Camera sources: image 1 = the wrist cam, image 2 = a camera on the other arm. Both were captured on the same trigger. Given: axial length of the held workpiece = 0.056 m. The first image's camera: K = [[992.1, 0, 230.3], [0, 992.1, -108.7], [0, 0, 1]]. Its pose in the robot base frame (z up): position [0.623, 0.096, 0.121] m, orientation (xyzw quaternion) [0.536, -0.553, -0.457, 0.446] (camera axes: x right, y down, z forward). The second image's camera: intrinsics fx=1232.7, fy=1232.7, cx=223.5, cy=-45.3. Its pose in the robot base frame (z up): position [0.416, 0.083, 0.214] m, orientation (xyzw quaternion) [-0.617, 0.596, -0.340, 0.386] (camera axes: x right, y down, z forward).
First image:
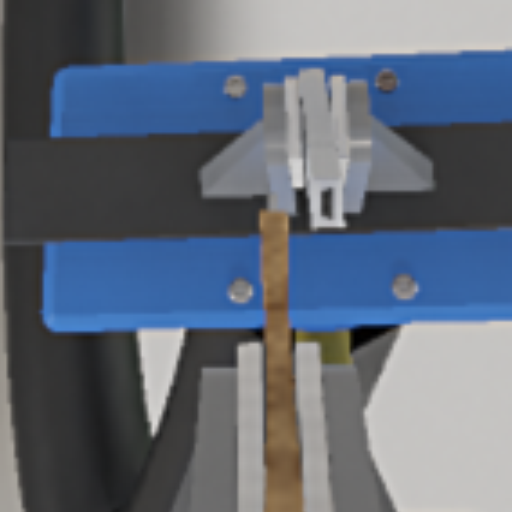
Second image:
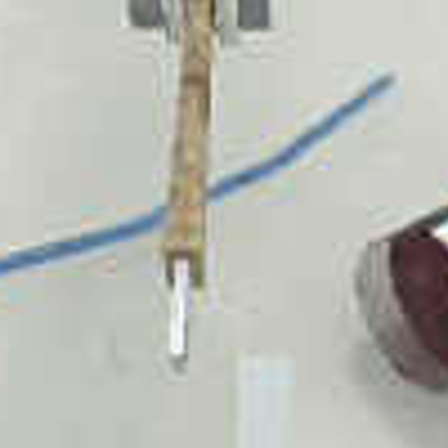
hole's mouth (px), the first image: (327, 203)
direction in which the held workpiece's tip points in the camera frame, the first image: [0.02, -0.19, 0.98]
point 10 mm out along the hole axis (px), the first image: (333, 245)
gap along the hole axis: 0.5 mm
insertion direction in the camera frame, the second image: [-0.04, 0.77, -0.64]
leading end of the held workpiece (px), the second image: (177, 364)
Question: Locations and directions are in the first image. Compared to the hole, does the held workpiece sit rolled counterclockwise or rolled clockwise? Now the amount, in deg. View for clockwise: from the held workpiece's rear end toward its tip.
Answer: Hard to tell from this view: probably between 16 deg clockwise and 13 deg counterclockwise. A closer look or another angle would help.
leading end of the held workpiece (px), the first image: (273, 206)
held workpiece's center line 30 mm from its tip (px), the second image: (197, 63)
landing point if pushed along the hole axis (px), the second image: (177, 370)
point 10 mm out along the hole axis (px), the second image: (266, 258)
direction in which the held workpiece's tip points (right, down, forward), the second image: [-0.04, 0.77, -0.64]
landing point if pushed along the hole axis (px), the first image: (273, 204)
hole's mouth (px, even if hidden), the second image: (264, 371)
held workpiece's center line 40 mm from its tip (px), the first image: (280, 427)
